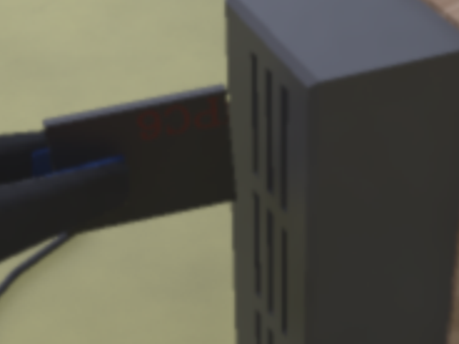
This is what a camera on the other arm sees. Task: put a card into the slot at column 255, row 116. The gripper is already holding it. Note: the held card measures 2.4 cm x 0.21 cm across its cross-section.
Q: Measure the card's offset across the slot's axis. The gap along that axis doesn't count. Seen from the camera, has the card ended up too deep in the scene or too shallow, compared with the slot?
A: Too deep
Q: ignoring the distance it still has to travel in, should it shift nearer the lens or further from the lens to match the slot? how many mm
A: nearer the lens, 3.7 mm
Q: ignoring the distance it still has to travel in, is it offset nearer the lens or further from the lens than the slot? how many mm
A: further from the lens, 3.7 mm
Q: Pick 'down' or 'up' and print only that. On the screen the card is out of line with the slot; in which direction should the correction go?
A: up
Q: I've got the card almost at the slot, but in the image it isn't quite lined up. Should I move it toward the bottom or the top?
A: top
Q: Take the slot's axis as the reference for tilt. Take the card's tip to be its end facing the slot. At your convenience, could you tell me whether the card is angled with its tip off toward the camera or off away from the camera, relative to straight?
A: Toward
